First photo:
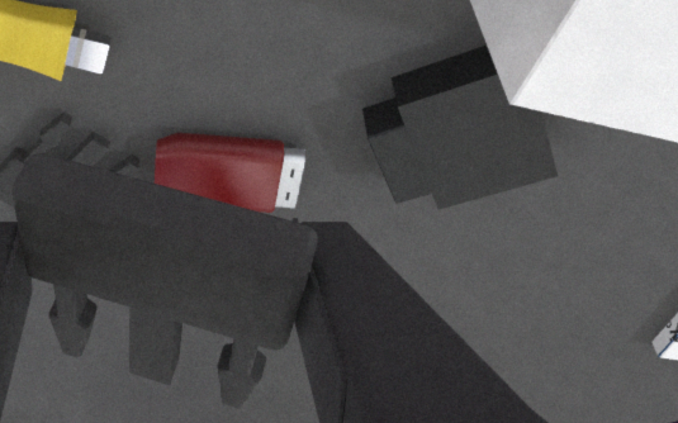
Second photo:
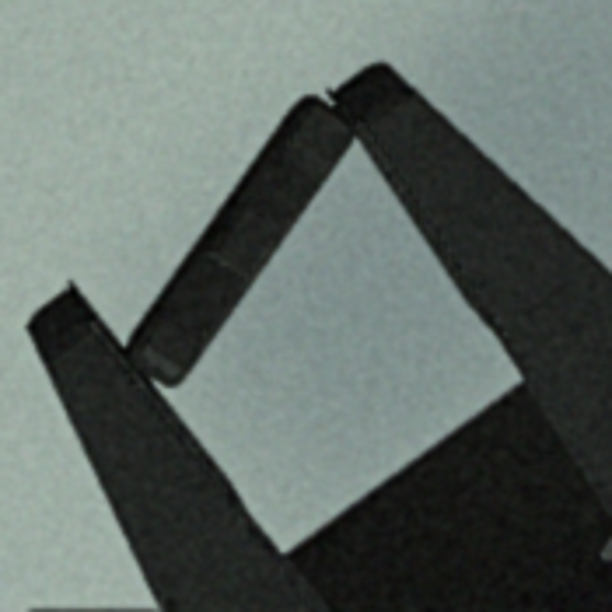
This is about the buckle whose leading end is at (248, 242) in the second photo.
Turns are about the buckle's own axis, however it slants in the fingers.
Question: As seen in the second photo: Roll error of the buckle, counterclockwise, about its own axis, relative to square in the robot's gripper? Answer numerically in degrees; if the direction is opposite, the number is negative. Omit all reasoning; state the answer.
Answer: +18
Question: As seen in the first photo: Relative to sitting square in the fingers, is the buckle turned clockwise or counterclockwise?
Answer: Clockwise
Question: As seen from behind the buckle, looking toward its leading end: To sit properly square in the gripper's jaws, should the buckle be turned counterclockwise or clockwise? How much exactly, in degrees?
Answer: Counterclockwise, 18°
